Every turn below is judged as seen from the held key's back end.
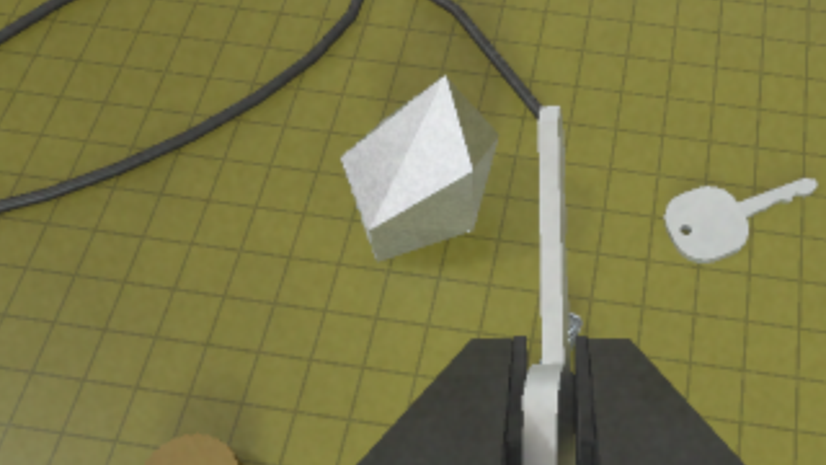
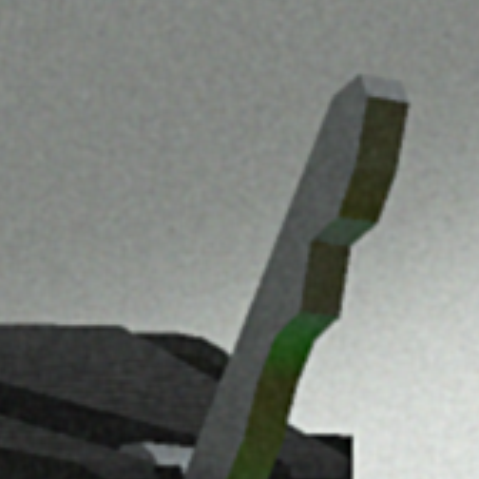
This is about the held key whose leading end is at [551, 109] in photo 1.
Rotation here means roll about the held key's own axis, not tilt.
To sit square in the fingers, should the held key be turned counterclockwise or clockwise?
clockwise
